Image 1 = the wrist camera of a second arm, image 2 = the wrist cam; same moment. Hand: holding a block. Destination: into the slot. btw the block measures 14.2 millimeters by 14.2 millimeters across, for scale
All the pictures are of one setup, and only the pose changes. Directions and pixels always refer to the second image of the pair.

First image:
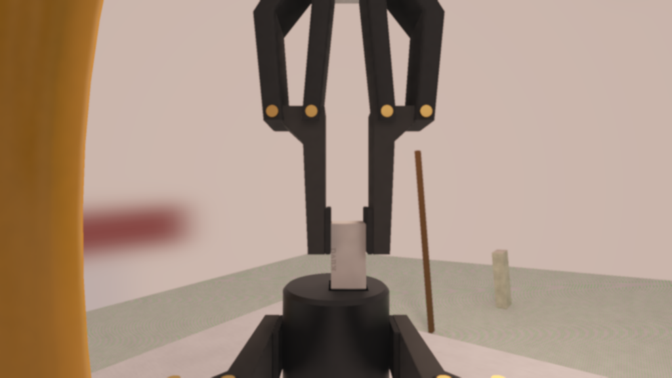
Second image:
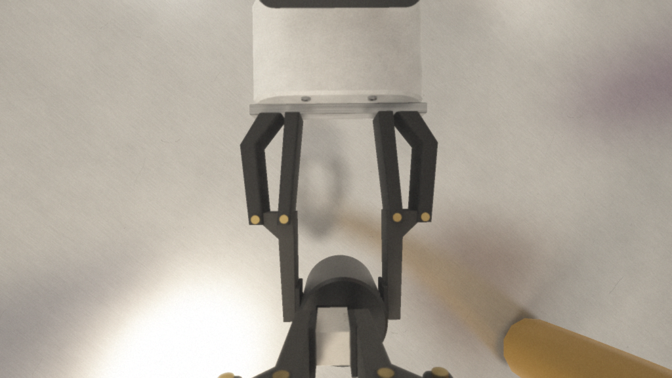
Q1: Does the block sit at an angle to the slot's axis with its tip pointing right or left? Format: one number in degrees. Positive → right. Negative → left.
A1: 0
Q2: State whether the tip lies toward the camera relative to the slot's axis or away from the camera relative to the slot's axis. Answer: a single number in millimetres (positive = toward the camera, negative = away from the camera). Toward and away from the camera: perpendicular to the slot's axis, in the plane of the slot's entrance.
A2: 0.0
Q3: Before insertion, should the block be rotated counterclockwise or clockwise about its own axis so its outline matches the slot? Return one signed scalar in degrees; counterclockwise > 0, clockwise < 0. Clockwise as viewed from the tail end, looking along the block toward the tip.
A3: 0
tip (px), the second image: (332, 321)

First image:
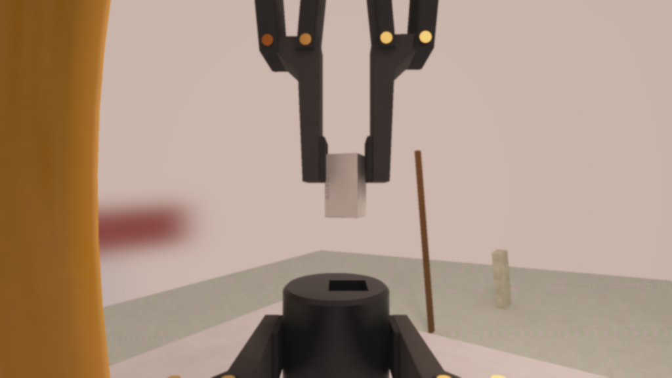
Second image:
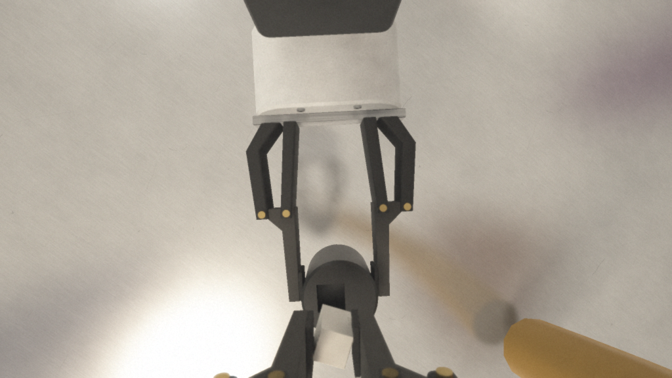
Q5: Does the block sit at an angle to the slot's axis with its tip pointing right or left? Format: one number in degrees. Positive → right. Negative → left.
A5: 0
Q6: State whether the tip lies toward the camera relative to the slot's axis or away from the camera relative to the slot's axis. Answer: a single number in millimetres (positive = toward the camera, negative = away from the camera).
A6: -1.5
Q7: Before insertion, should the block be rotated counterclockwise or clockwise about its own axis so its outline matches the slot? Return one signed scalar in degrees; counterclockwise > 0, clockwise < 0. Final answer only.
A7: 20
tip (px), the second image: (332, 321)

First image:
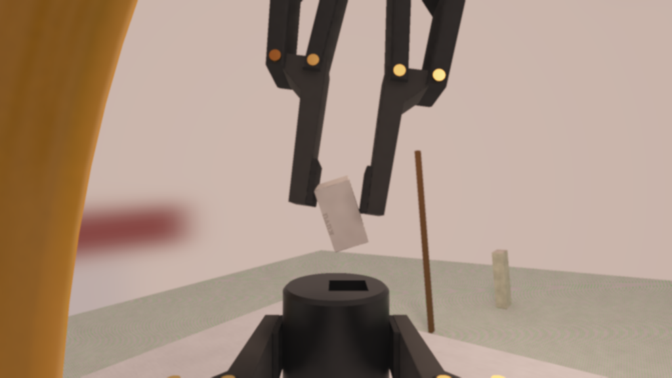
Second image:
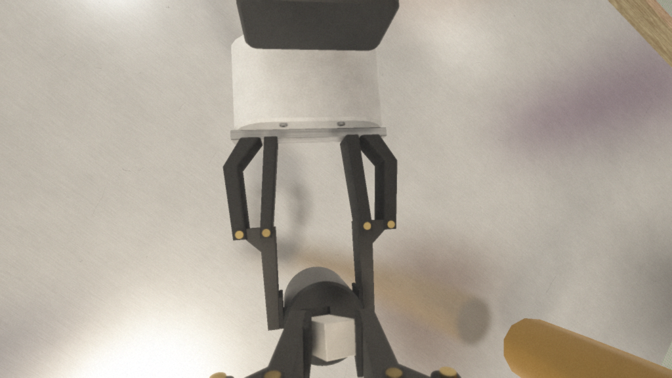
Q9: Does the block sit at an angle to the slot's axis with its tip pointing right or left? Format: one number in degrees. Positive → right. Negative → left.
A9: -20
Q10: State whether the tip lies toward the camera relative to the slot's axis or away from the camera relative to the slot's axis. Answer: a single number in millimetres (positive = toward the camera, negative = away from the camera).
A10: 2.2
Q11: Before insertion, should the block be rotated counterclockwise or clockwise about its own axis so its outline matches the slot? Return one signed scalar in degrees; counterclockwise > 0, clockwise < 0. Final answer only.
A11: 2
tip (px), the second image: (316, 332)

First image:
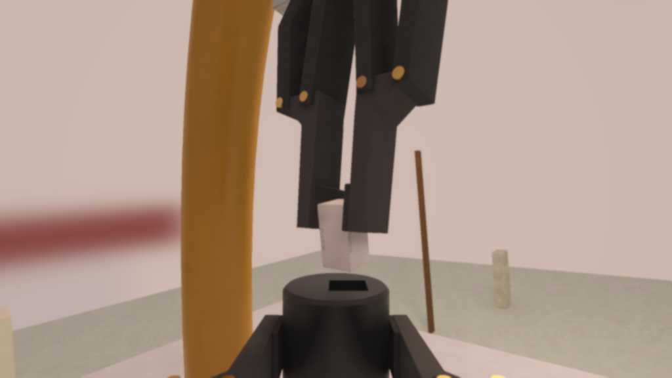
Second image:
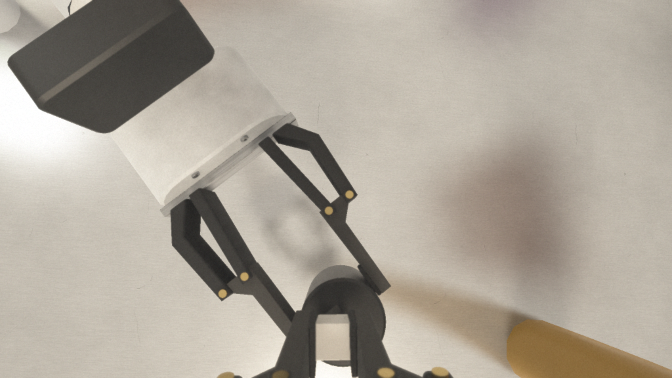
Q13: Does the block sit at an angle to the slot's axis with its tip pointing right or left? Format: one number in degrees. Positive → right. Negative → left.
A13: 0
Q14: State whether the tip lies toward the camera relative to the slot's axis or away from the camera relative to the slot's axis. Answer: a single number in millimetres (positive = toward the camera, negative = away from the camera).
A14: 1.6
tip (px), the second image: (333, 329)

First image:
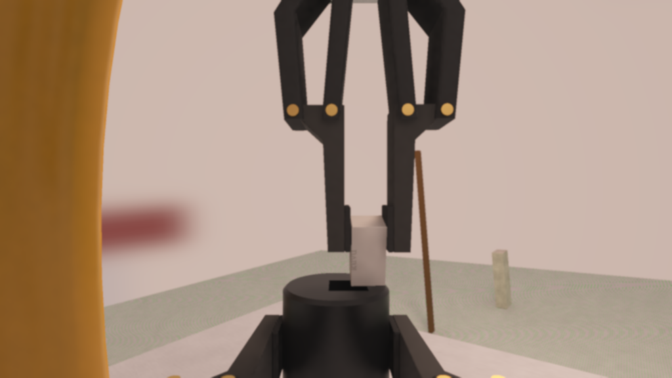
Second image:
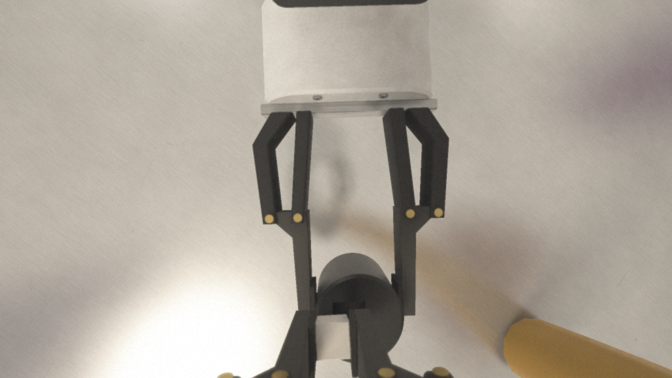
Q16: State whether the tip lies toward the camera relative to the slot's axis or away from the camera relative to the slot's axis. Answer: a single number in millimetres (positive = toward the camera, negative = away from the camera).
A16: -4.5
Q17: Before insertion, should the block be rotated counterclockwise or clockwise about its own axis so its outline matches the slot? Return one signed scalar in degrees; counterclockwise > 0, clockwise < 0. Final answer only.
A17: -1
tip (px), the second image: (332, 330)
